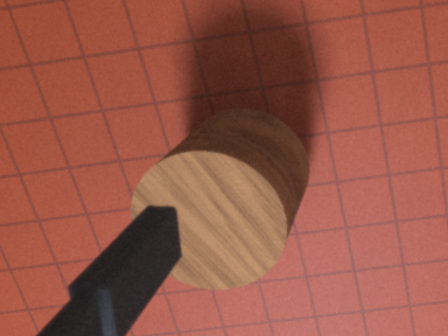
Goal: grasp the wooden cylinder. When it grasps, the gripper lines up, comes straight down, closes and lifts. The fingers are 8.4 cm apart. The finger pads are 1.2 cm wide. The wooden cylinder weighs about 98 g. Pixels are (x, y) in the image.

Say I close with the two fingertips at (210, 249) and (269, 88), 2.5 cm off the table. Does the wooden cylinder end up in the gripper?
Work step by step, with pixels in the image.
Way in: clear.
The fingers overlap it by 3.2 cm from their tips.
Width at the pads: 6.0 cm
Once gripped, the pads press on it head-on.
Weight: about 98 g
Center of mass: (230, 192), 0.1 cm horizontally from the middle of where it's gripped
The pads can hold that.
Answer: Yes
